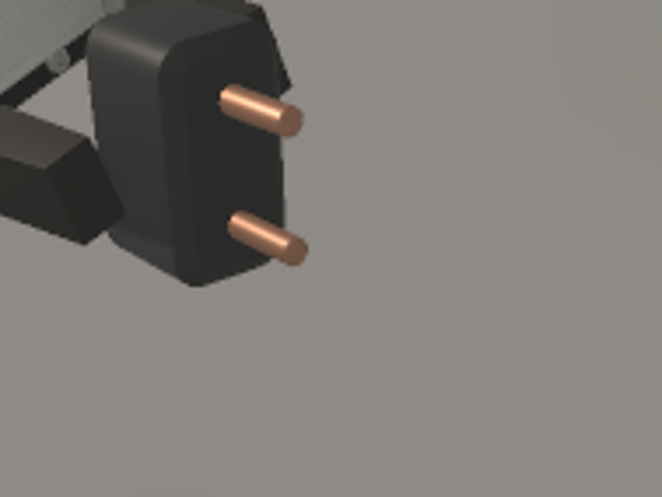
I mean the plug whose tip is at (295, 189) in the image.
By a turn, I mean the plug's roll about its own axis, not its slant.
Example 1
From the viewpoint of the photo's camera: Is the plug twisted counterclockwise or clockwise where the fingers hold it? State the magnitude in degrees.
19° clockwise
